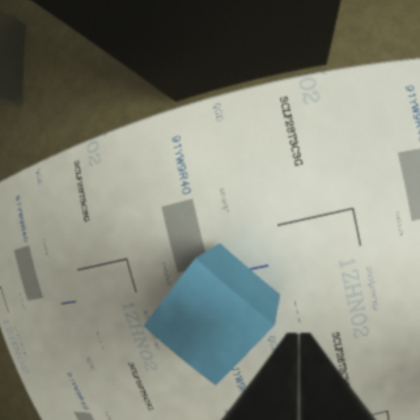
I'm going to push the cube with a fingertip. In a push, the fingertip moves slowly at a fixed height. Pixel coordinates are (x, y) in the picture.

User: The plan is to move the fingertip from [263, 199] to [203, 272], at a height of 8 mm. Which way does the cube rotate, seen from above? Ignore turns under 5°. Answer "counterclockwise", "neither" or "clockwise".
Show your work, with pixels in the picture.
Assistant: In the picture, it goes mostly down.
The center of mass is at [216, 310]. Projected to the push's height, it's at [223, 300].
The push's line passes left of the center of mass.
Pushing down, left of the center of mass, turns it counterclockwise.
Answer: counterclockwise
